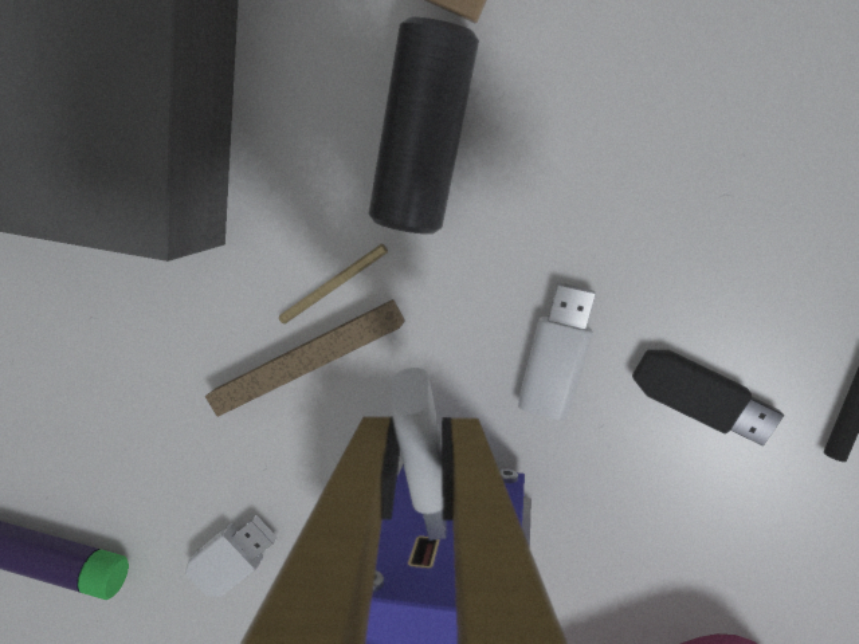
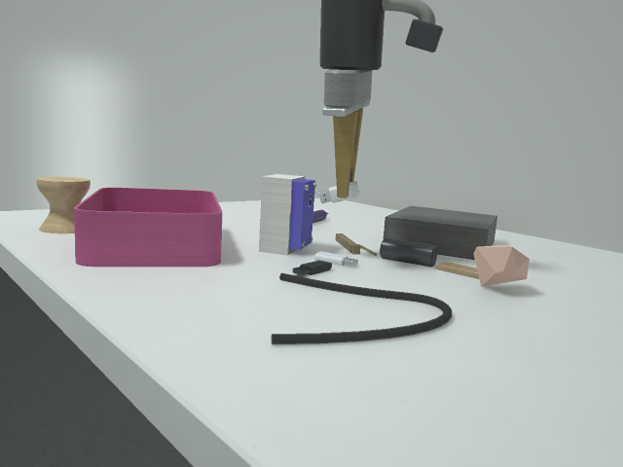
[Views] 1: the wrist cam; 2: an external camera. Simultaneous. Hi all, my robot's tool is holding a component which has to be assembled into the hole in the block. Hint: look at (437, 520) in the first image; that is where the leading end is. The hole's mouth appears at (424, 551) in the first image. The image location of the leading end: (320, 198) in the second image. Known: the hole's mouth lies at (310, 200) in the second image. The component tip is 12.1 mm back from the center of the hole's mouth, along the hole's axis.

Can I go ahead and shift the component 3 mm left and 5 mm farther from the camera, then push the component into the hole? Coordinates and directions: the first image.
Not yet. Tilt the component's back end 9° right and 18° farther from the camera, pivoting on its leading end. Roll it 9° clockwise, as seen from its back end. Then make that move, and push it straight in.
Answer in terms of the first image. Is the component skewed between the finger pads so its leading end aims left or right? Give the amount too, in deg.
right, 9°
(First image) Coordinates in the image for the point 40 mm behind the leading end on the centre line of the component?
(412, 399)
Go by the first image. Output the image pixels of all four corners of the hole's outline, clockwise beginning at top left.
(419, 537), (437, 539), (429, 566), (410, 564)
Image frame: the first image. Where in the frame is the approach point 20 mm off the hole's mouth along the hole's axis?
(425, 483)
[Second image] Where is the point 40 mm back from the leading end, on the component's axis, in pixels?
(356, 189)
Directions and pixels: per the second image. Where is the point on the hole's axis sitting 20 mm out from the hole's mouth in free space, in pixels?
(328, 202)
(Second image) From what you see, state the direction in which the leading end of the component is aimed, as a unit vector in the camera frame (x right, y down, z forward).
[-0.95, 0.22, 0.21]
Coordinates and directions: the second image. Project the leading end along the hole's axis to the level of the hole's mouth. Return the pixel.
(309, 197)
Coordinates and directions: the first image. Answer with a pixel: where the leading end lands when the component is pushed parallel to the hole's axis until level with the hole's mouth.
(436, 562)
